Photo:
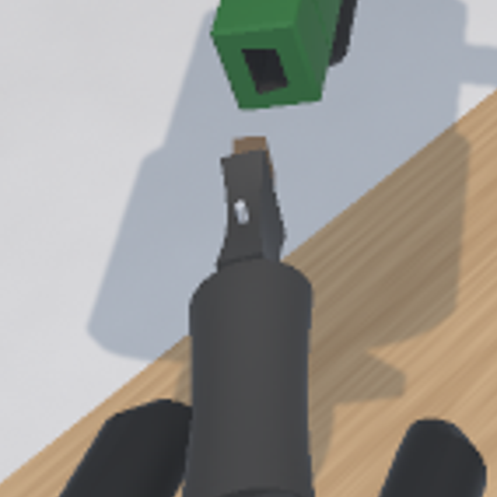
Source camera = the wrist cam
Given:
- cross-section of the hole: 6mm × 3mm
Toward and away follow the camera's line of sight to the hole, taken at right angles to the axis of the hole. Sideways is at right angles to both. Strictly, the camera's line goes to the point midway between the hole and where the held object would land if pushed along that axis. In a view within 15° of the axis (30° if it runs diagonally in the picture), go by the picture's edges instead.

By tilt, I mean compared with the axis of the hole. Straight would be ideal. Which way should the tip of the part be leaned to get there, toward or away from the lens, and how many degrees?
Toward the lens, 9.0°

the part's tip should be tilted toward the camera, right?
yes

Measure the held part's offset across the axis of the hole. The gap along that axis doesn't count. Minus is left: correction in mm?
-0.8 mm

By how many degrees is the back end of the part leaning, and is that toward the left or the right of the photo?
8.1°, toward the right.

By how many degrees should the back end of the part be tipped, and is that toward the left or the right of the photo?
8.1°, toward the left.

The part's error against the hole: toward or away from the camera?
Away

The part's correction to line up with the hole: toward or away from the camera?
Toward

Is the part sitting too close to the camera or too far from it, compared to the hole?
Too far
